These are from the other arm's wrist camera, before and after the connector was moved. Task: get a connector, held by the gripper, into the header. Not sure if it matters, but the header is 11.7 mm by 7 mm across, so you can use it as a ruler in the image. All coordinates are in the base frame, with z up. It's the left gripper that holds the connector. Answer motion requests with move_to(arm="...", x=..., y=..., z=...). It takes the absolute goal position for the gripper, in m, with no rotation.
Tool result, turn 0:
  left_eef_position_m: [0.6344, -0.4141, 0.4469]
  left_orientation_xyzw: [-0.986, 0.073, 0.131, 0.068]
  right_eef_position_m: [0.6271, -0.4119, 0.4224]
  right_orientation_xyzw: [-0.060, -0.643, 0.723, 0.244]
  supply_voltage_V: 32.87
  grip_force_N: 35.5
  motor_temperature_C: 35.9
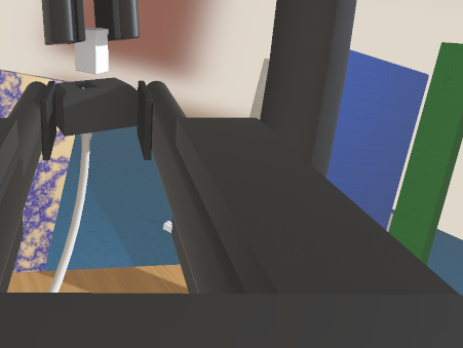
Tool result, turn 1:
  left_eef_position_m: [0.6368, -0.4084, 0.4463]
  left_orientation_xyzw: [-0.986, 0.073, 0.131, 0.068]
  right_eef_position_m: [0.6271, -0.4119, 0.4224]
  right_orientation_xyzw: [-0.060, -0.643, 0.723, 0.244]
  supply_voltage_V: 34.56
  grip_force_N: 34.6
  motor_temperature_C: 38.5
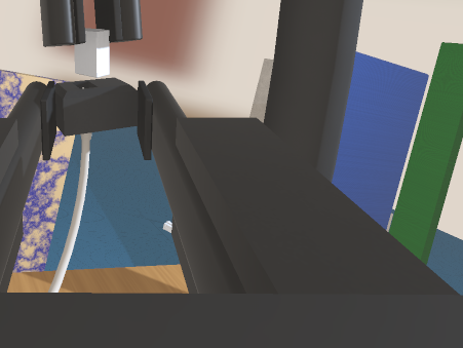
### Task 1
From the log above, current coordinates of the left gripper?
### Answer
[0.6368, -0.4084, 0.4463]
